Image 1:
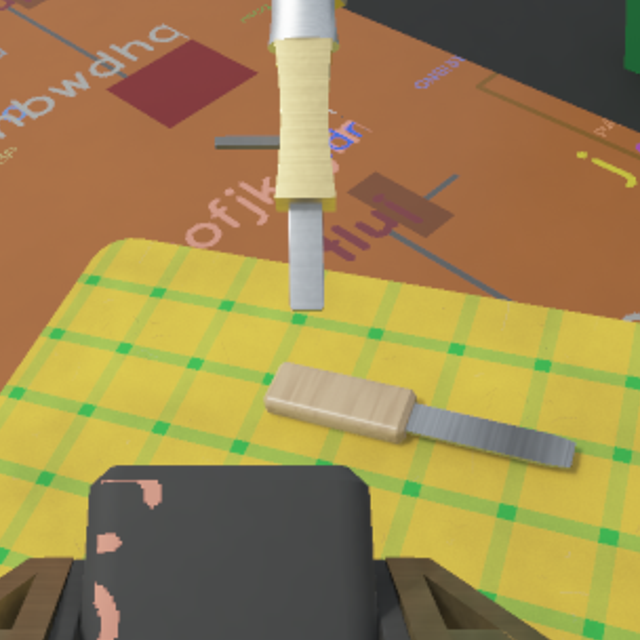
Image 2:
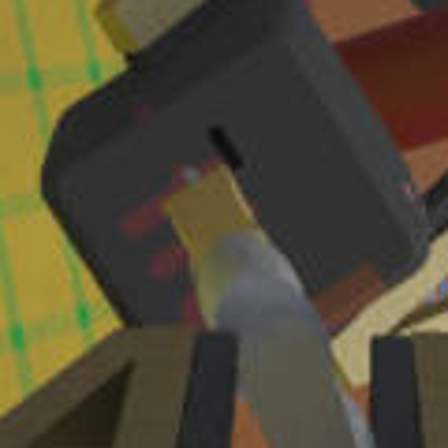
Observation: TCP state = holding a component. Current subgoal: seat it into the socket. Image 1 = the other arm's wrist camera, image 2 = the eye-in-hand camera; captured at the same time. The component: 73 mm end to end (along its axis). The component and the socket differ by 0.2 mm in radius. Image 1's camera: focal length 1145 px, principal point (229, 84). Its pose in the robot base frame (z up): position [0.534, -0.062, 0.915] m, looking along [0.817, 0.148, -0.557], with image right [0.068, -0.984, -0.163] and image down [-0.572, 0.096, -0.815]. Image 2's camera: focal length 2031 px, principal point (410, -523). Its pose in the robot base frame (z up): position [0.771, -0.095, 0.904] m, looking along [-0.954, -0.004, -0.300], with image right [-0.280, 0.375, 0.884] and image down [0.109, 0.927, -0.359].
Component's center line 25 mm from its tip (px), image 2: (236, 267)
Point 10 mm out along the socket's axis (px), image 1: (283, 394)
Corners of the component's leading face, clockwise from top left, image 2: (184, 173), (194, 167), (214, 206), (204, 212)
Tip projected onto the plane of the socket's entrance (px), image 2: (204, 120)
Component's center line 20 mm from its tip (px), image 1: (305, 147)
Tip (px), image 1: (307, 310)
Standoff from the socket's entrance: 20 mm
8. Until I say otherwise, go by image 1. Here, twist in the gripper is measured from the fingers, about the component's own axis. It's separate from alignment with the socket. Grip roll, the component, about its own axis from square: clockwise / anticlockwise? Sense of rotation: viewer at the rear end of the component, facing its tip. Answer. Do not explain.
Anticlockwise
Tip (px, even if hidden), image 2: (199, 189)
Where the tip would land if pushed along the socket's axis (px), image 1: (314, 489)
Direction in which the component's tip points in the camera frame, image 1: [-0.01, 0.91, -0.41]
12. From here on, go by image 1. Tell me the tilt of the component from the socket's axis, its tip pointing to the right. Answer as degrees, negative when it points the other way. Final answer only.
-1
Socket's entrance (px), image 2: (224, 147)
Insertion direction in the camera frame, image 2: [-0.08, 0.04, 1.00]
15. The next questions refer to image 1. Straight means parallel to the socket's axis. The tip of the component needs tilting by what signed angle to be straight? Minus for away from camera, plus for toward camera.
+9°
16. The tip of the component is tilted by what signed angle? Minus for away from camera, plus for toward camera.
-9°
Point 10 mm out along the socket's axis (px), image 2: (223, 182)
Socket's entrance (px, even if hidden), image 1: (285, 488)
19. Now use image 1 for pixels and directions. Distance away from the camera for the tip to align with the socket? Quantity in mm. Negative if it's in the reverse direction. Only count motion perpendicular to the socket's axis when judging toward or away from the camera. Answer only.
0
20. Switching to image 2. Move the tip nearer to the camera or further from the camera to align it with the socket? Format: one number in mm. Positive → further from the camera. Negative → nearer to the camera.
2
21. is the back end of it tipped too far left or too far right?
right
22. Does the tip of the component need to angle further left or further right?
Further right
